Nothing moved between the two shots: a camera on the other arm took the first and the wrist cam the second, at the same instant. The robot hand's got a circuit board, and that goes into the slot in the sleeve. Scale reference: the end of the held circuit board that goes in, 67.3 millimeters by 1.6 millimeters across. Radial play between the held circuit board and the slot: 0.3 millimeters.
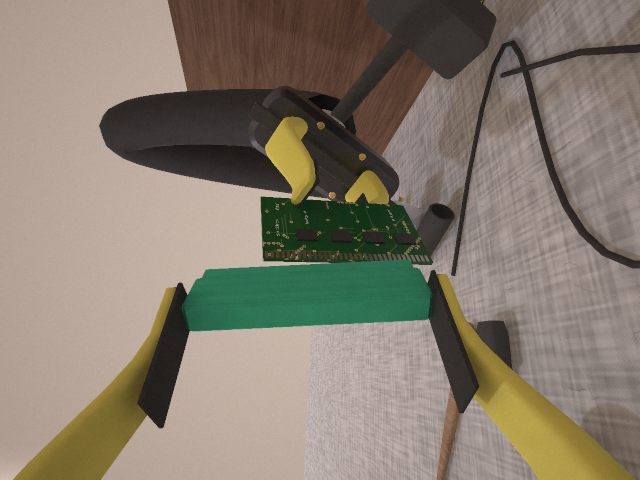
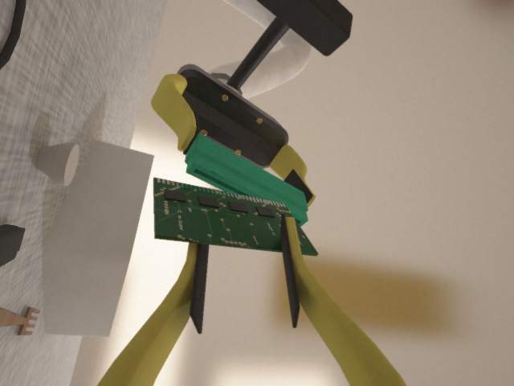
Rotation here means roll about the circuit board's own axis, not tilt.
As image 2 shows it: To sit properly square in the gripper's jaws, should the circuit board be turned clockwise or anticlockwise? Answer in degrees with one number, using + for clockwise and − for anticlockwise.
-26.1

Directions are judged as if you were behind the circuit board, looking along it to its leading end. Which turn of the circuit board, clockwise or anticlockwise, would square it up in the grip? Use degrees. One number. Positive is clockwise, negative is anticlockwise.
-26.1
